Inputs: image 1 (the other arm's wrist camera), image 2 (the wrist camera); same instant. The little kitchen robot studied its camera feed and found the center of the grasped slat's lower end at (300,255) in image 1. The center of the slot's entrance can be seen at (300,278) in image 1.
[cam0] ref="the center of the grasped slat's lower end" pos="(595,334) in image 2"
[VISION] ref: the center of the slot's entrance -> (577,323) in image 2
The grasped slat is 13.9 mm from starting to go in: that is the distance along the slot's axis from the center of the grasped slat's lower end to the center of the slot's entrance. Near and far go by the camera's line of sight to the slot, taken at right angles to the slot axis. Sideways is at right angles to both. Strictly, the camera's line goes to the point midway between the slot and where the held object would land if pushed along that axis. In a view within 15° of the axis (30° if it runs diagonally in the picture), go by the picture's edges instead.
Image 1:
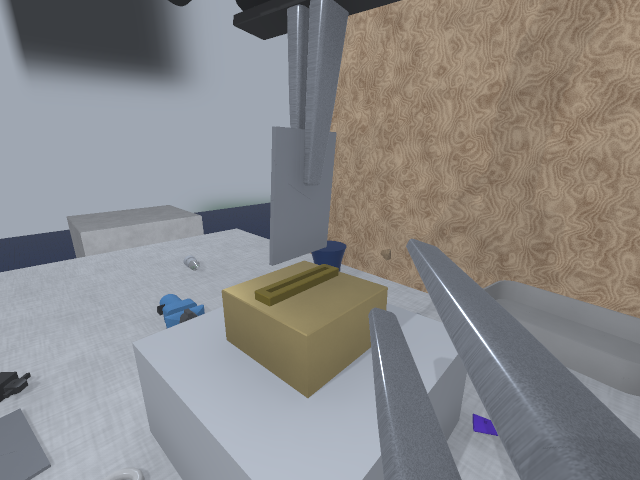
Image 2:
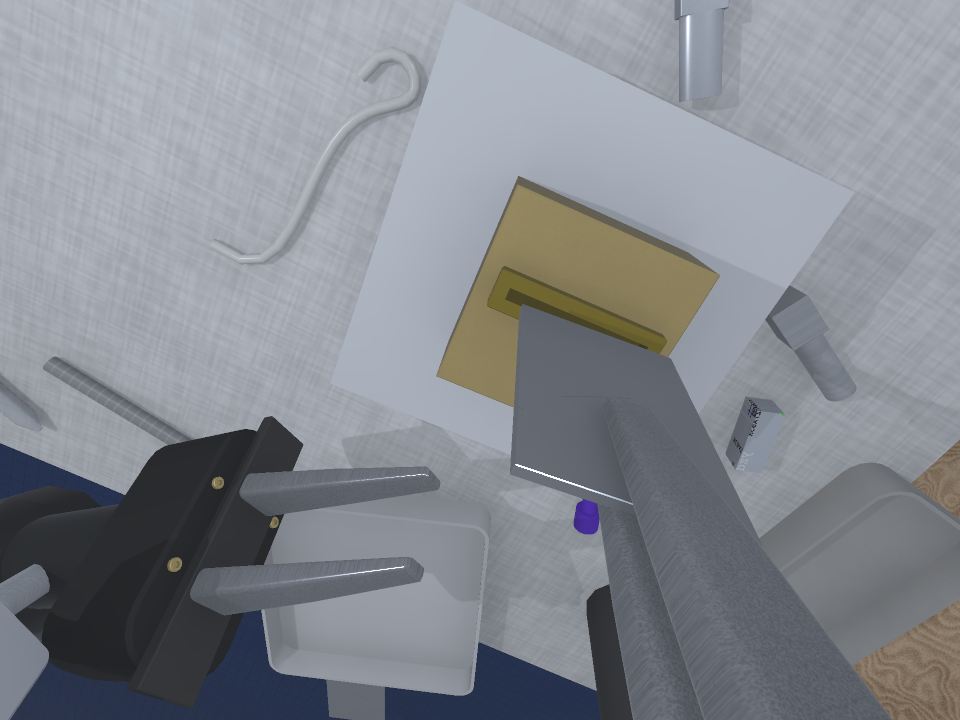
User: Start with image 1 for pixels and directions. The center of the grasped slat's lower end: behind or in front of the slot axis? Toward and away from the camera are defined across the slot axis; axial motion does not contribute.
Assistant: Behind

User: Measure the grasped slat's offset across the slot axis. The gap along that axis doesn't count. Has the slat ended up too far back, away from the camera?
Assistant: Yes

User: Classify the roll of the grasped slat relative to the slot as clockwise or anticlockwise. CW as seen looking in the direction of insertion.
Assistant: Anticlockwise

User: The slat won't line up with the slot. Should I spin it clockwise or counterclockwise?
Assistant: Spin it 3° clockwise.

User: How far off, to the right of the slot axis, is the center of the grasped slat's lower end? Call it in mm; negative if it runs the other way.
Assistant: 0.4

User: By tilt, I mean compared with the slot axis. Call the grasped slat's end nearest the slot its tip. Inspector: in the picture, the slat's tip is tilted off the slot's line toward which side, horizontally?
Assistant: Left

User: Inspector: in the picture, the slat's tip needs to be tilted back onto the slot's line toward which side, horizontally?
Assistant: Right

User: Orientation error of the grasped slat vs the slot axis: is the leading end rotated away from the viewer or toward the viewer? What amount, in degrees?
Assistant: Away, 3°
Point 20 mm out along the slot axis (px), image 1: (299,248)
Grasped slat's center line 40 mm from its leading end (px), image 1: (304,191)
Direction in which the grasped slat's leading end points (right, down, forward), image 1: [-0.07, 0.94, 0.33]
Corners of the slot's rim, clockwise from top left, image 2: (510,287), (648,347), (641,357), (504,299)
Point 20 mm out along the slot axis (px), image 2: (583,346)
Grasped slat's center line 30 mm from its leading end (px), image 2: (608,385)
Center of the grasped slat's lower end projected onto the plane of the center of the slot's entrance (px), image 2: (590,319)
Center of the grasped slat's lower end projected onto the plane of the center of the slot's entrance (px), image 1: (300,275)
